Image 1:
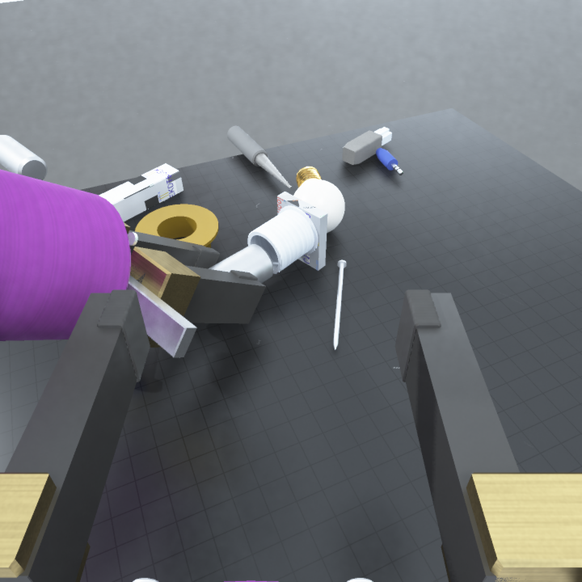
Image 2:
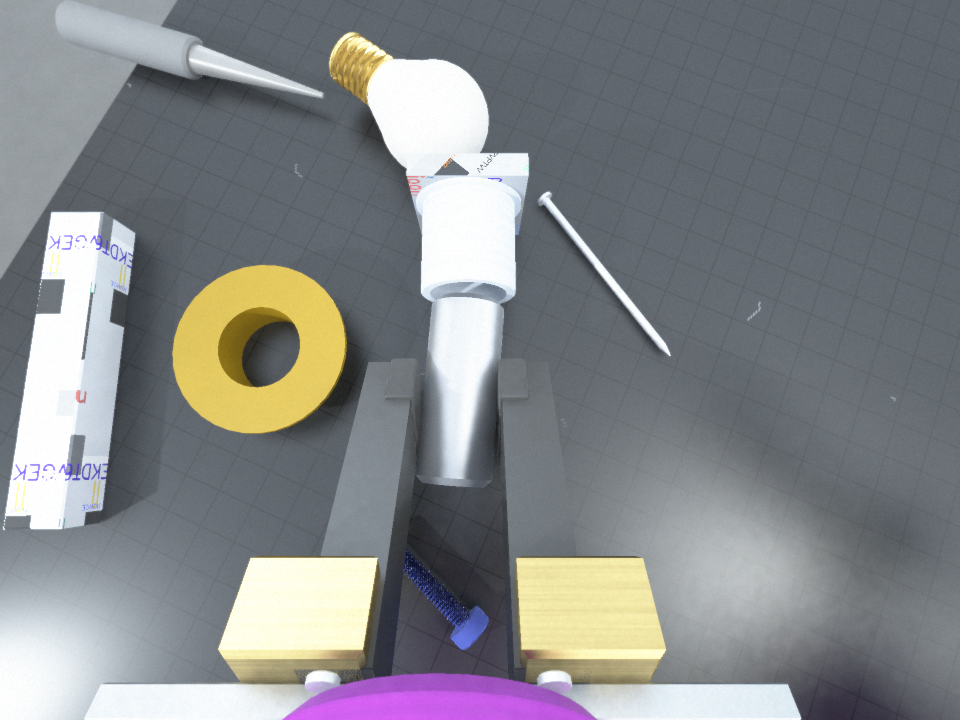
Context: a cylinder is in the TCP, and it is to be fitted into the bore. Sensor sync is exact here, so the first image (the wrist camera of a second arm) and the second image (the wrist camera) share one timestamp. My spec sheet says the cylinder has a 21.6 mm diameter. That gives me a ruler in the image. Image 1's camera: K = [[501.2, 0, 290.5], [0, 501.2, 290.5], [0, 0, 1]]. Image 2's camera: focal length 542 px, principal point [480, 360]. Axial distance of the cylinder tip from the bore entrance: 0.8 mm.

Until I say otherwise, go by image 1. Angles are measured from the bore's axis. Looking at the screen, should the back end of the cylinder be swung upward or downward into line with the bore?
downward
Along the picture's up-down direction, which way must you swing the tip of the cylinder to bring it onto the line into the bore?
Upward
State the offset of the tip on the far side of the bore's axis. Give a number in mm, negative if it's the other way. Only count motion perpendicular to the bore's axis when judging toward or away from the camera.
3.4
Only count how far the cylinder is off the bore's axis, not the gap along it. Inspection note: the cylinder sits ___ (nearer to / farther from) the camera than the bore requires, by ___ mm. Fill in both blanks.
Farther from, 3.4 mm
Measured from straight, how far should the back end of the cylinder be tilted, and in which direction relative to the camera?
3°, toward the camera
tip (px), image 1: [263, 259]
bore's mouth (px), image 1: [264, 252]
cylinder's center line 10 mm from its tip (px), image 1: [249, 267]
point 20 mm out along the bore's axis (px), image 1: [237, 270]
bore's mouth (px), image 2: [468, 294]
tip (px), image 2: [468, 301]
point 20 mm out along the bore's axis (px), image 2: [468, 362]
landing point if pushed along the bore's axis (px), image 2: [468, 299]
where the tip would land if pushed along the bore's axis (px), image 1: [264, 258]
